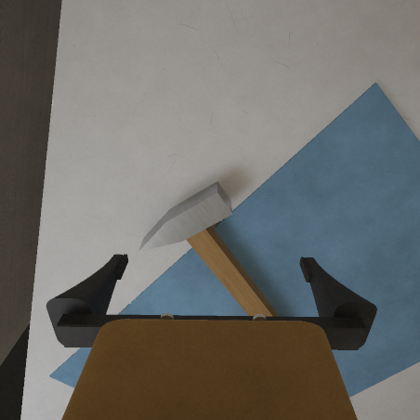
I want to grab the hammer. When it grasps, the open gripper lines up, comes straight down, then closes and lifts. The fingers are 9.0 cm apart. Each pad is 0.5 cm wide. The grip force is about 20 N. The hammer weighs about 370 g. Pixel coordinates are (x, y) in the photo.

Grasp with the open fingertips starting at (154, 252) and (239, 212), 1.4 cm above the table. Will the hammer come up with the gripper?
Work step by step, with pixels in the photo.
Way in: clear.
The fingers overlap it by 0.3 cm from their tips.
Width at the pads: 2.3 cm
Once gripped, the pads press on it head-on.
Weight: about 370 g
Center of mass: (199, 230), 0.2 cm horizontally from the middle of where it's gripped
The pads can hold that.
Answer: Yes
